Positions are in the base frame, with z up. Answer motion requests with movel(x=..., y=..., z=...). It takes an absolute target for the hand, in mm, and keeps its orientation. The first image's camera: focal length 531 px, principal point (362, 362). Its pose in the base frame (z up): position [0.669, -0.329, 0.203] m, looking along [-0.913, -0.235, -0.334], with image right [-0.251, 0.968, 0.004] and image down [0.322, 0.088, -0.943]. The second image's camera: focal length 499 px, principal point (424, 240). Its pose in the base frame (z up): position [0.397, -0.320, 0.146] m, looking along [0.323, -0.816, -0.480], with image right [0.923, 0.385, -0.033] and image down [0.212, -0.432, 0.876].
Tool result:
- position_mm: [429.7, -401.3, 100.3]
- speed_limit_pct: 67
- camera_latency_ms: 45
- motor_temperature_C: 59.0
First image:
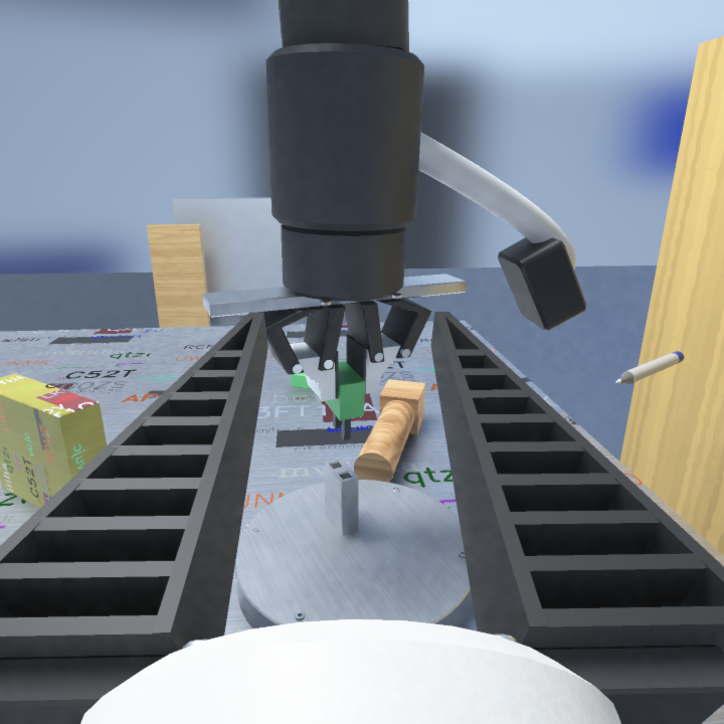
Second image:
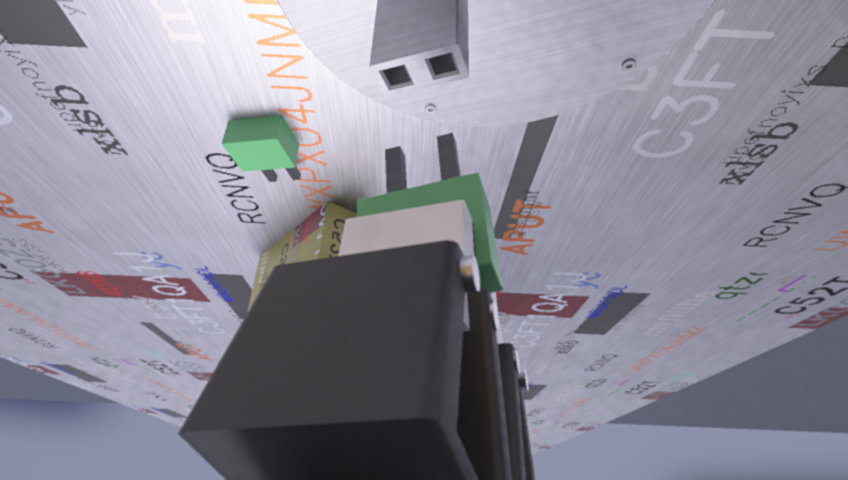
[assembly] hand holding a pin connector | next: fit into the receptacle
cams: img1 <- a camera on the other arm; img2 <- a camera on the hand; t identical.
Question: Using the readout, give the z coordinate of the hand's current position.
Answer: 100.3 mm

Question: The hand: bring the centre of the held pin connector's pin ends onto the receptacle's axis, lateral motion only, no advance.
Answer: movel(x=428.8, y=-402.1, z=100.3)
